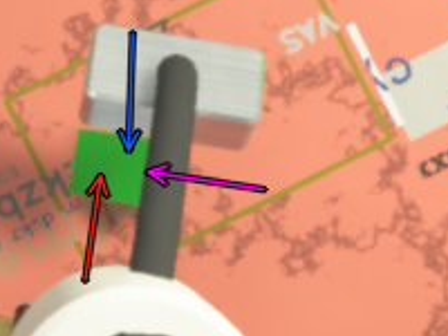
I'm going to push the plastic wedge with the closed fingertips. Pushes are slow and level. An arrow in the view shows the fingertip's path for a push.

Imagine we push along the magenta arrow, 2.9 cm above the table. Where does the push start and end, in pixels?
From [264, 189] to [148, 172]

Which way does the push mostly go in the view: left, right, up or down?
left

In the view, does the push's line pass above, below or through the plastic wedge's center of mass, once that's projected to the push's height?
Through it

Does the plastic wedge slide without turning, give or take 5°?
Yes
